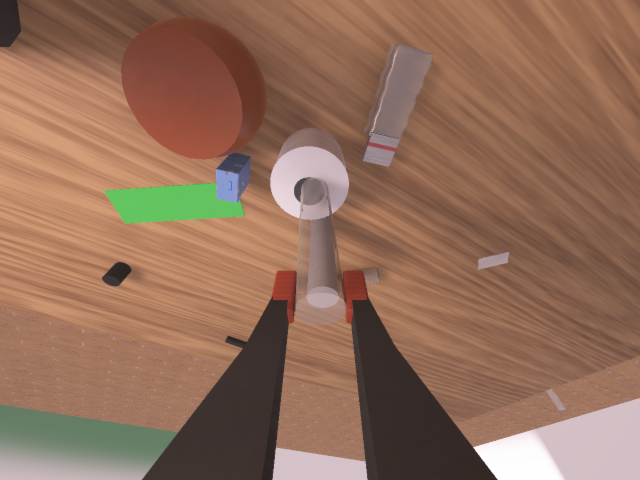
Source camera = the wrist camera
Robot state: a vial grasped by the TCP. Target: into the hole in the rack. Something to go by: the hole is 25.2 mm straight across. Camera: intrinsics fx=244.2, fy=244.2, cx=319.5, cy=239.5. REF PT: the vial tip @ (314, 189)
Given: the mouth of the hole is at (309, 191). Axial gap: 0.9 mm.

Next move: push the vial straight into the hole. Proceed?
Not yet. Tilt the vial's back end 2.3 deg left, pivoting on its tip. Shift the vial 4.3 mm left and 2.5 mm away from the camera. Then slide it straight in.

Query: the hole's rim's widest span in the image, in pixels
31 px

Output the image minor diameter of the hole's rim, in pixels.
28 px

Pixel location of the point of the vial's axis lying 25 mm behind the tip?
(315, 204)

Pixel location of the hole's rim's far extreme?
(308, 205)

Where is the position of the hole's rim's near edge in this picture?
(310, 177)

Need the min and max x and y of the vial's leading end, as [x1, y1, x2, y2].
[302, 178, 326, 200]

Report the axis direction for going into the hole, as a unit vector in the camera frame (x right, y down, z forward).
[0.00, -0.60, 0.80]

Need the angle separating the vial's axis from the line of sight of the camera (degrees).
25.2 deg

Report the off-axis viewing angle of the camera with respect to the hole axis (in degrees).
26.1 deg

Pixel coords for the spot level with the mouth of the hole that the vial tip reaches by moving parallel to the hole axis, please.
(314, 189)

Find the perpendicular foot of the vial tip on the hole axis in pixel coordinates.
(309, 192)
